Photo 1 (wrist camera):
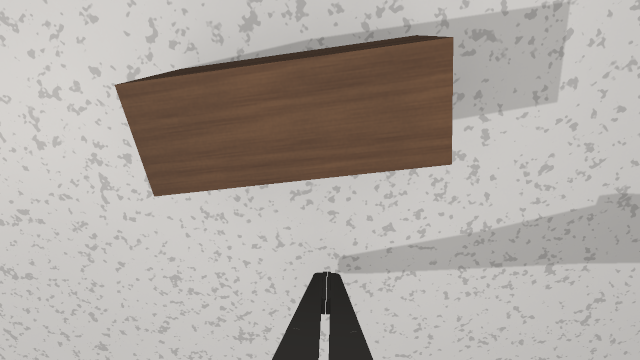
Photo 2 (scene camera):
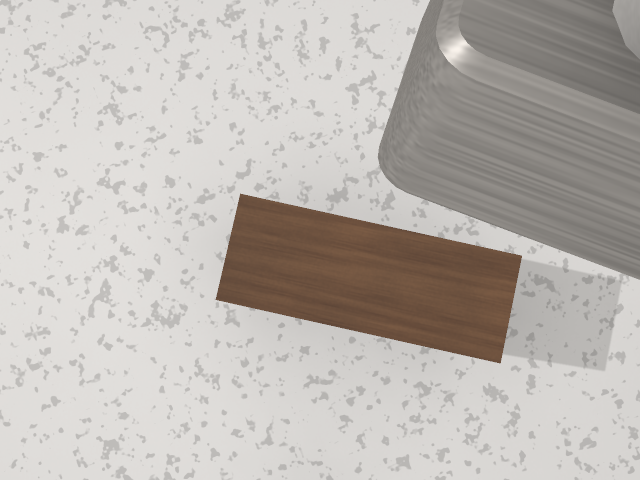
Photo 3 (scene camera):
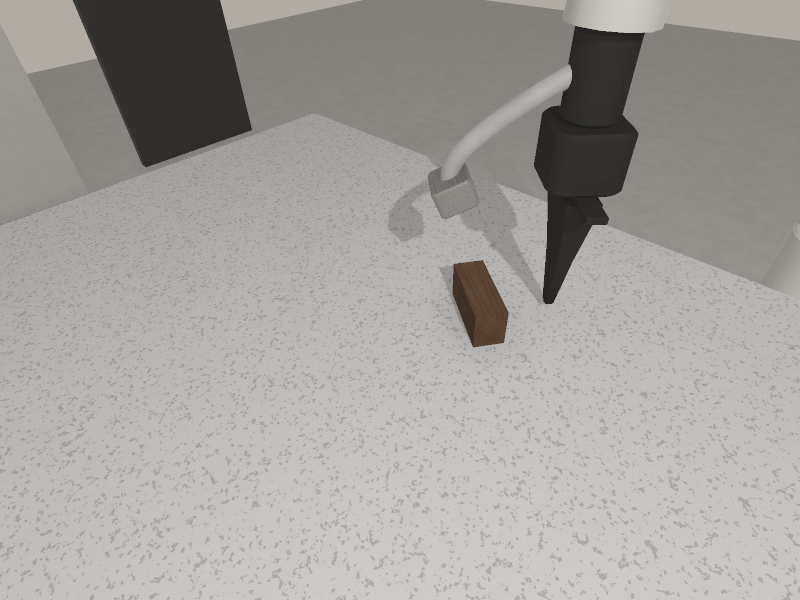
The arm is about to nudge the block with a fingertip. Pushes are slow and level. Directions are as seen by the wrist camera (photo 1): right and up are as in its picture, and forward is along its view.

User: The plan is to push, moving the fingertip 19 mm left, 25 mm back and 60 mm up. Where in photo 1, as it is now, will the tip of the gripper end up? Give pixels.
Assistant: (269, 114)

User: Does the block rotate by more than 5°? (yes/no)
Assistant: yes

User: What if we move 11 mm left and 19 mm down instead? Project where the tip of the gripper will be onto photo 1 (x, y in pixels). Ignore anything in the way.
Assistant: (299, 327)

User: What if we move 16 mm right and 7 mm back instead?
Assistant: (371, 284)
